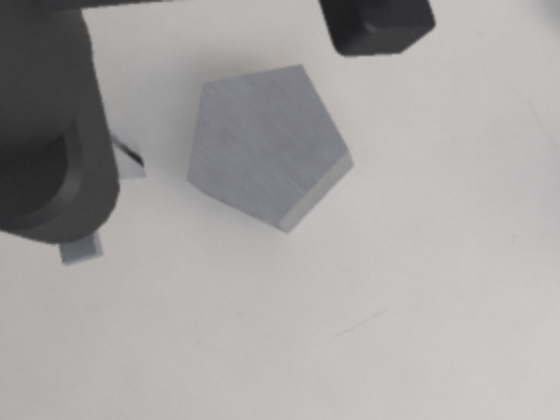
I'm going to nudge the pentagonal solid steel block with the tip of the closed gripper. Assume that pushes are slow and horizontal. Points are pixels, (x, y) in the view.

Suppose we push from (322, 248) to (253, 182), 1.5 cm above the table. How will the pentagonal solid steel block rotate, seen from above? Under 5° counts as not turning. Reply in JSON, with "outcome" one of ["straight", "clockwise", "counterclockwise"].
{"outcome": "clockwise"}
